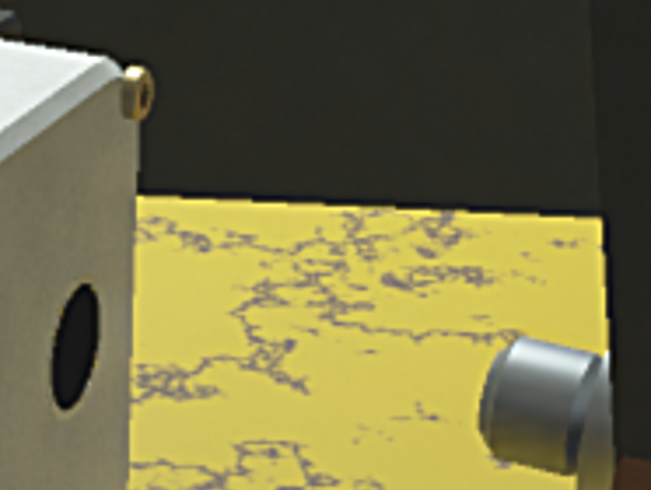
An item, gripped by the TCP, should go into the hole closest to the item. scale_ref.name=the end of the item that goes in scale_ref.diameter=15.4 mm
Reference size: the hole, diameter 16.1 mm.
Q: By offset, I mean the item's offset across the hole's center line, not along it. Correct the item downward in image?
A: Yes
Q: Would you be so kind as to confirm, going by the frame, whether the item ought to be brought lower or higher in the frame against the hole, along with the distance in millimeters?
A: Lower, 3.7 mm
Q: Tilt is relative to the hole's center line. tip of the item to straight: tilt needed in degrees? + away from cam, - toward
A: -5.3°
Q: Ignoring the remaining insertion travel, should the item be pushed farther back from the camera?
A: No.
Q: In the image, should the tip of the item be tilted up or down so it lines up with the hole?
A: down
